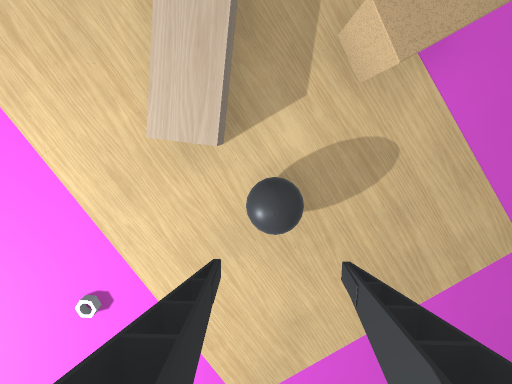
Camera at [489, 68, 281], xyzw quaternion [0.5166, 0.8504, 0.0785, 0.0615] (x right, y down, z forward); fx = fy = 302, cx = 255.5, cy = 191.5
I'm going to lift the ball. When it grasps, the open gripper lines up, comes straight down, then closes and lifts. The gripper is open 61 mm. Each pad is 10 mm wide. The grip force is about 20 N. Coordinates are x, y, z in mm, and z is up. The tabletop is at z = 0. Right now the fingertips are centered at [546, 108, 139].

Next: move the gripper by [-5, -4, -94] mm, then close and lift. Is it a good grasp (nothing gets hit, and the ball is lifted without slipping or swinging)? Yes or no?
No

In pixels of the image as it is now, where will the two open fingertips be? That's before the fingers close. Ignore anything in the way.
[235, 209] and [311, 211]

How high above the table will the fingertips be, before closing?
45 mm

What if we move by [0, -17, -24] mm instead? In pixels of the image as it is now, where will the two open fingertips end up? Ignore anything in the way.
[201, 237] and [306, 239]

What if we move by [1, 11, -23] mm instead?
[242, 259] and [346, 261]

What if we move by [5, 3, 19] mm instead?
[217, 299] and [353, 302]
